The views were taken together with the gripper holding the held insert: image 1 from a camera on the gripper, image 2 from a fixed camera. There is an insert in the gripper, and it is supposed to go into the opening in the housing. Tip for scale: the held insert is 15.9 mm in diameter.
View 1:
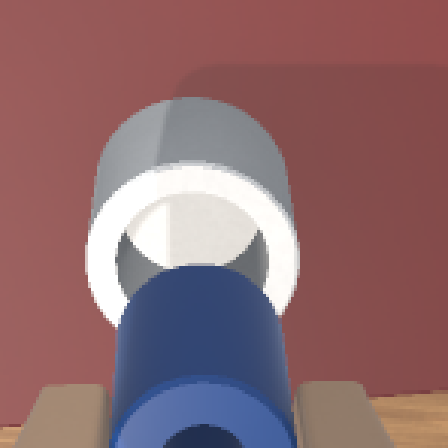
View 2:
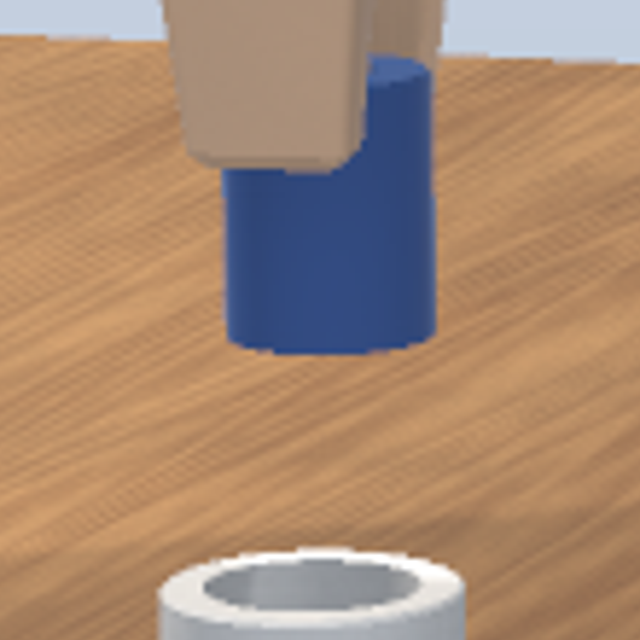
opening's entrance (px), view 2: (312, 585)
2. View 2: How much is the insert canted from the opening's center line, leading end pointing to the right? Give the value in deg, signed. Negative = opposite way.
0
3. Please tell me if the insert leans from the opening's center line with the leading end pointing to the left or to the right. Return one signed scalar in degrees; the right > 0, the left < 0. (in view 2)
0
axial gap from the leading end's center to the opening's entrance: 19.9 mm
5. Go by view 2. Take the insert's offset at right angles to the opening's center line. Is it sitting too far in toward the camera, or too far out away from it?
Too far in toward the camera
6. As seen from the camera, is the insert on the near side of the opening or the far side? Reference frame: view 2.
near
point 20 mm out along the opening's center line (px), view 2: (307, 328)
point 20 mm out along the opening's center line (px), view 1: (193, 359)
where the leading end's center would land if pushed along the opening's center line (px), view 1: (197, 246)
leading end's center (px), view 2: (331, 333)
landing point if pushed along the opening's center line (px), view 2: (335, 588)
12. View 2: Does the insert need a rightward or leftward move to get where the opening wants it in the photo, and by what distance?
Leftward, 1.8 mm
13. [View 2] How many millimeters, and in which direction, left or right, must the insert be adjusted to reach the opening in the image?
1.8 mm, left
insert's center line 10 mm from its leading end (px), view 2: (328, 203)
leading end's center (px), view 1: (199, 339)
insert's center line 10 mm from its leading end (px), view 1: (201, 397)
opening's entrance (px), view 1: (192, 262)
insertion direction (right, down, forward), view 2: [0.03, 0.96, 0.27]
